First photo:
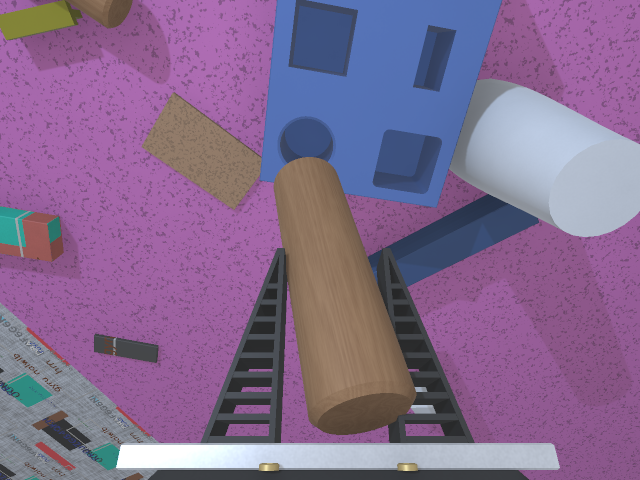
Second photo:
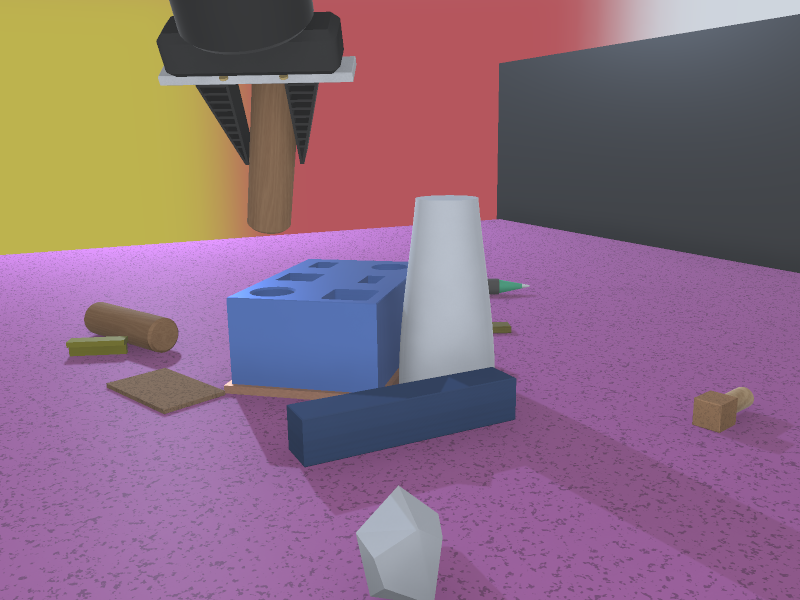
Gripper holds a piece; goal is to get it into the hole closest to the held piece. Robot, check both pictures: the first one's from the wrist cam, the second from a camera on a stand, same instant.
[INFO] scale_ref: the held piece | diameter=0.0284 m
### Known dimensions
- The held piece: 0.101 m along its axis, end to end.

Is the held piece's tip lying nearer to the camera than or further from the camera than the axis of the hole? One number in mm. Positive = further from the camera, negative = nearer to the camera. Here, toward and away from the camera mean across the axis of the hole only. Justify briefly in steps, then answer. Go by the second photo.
The second photo: leading end at (268, 225), hole at (273, 291)
The first photo: leading end at (305, 182), hole at (306, 146)
Let g be the gap along the axis, d the offset away from the second photo's camera, and s the offset to the right in the second photo
s ≈ -0.4 mm
In the second photo it looks 43.7 mm out along the axis: 0.98 g + 0.21 d = 43.7
In the first photo it looks 15.2 mm out along the axis: 0.22 g - 0.9 d - 0.39 s = 15.2
Solving: g = 45.8 mm, d = -5.5 mm
Answer: -5.5
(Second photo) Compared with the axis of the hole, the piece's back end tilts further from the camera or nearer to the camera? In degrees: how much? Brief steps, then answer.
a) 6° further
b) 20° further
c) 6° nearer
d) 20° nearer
If it were straight, the piece would be seen about 83° from end-on
It's seen about 63° from end-on
Its back end leans 83 - 63 = 20° nearer to the camera, so its leading end points further from the camera
Answer: d
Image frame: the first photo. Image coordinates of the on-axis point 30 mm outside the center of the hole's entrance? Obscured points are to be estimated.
(304, 161)
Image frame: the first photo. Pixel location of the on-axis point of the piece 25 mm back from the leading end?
(315, 220)
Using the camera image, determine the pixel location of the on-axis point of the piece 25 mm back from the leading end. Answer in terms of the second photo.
(270, 190)
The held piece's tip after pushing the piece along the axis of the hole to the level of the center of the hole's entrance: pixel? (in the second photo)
(272, 293)
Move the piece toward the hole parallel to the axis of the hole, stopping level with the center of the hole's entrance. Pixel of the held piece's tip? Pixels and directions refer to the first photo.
(308, 156)
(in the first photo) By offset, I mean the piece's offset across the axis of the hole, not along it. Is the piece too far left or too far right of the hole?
right
